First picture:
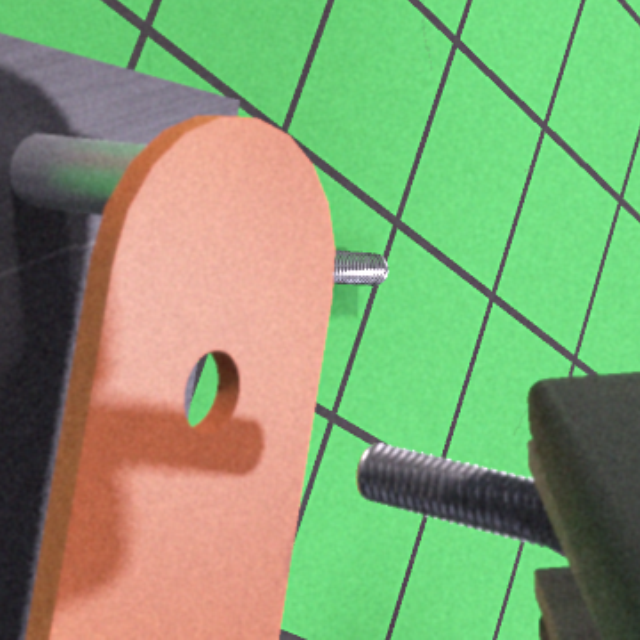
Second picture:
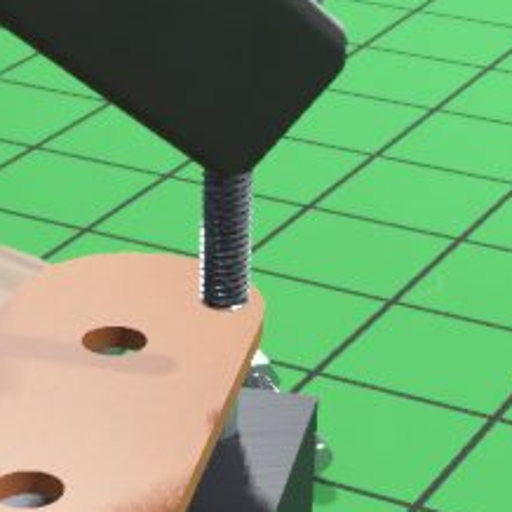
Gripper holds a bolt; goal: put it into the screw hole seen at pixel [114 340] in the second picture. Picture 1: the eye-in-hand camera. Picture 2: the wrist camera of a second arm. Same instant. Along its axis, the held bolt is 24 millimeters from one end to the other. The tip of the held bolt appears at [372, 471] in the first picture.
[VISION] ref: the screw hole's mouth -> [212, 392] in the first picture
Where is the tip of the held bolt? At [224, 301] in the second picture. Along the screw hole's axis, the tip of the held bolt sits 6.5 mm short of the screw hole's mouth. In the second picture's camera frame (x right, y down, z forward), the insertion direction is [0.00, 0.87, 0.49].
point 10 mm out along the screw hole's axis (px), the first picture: [332, 419]
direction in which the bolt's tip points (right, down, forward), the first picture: [-0.75, -0.06, 0.65]
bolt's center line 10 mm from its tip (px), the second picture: [227, 183]
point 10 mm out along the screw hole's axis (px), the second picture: [113, 229]
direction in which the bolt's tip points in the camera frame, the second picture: [0.00, 0.87, 0.49]
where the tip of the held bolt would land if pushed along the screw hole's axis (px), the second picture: [222, 374]
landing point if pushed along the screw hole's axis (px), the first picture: [297, 453]
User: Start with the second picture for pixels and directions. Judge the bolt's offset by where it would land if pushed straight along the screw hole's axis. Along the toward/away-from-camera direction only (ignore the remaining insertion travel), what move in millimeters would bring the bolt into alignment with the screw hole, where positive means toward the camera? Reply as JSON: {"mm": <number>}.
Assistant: {"mm": -6}
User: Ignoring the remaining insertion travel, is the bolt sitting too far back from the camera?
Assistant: No.
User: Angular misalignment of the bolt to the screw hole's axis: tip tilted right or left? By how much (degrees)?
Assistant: 0 degrees
